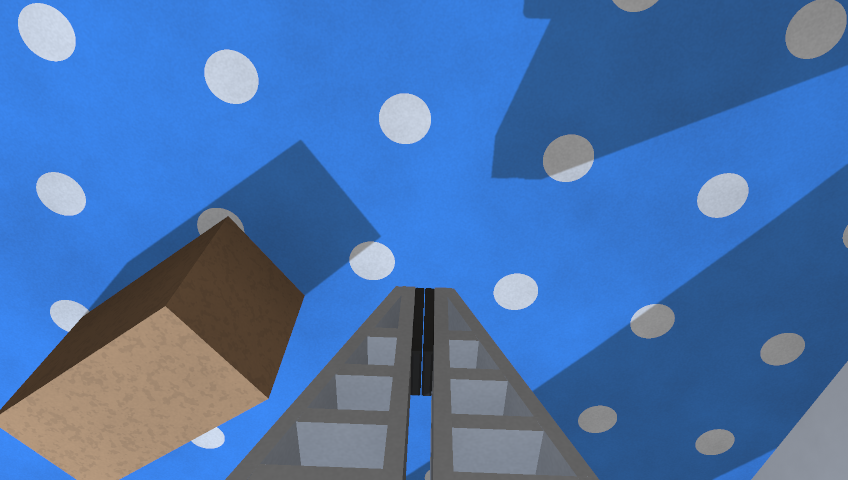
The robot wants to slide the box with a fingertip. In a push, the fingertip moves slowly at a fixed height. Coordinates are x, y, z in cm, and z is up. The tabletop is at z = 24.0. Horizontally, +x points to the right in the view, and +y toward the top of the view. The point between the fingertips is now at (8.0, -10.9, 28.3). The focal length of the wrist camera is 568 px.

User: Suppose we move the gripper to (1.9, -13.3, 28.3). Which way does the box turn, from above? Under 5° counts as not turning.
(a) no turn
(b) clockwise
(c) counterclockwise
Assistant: a

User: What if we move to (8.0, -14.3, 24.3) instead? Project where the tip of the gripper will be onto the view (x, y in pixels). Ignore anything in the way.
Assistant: (426, 317)

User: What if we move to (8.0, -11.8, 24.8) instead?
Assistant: (426, 262)

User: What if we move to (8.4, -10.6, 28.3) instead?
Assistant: (441, 300)

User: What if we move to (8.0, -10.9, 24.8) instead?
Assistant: (426, 237)

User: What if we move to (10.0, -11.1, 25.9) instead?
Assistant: (495, 265)

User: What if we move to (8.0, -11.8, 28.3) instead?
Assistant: (424, 336)
